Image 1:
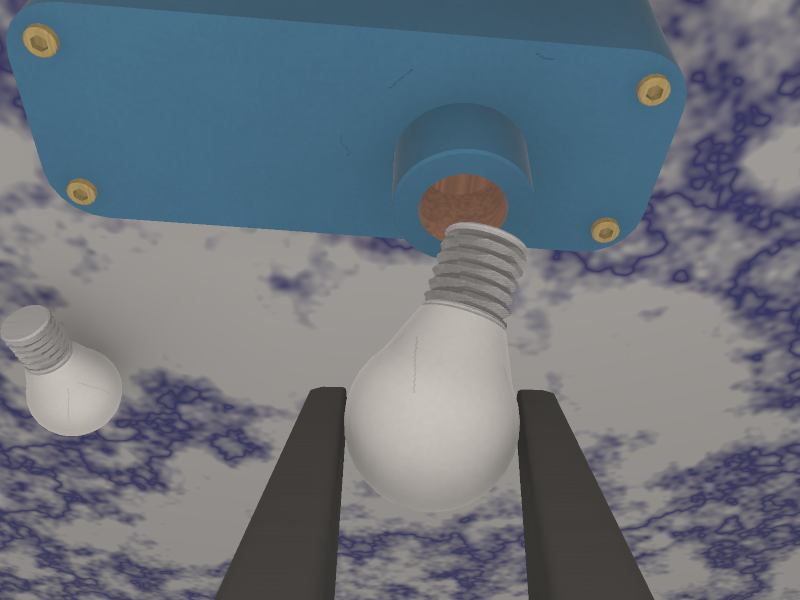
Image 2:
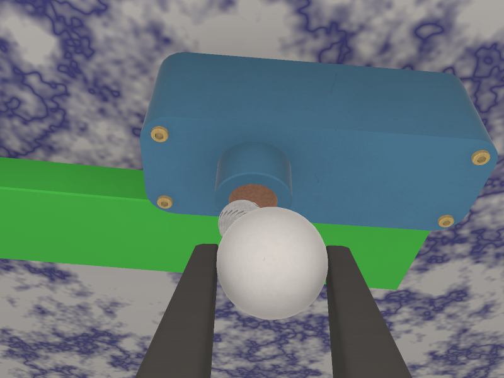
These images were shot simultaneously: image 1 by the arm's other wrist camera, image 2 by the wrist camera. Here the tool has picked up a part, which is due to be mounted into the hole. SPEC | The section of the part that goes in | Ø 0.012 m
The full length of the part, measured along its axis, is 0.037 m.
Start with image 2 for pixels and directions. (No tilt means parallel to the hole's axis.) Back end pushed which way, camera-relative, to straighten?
Away from the camera.
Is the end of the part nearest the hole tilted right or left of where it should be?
left
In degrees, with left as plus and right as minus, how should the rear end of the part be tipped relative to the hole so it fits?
+16°
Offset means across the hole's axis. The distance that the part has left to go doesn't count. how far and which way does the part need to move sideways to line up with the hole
3.1 mm right
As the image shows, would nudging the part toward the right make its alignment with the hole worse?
No
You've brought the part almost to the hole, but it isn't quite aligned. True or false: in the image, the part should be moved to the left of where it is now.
False
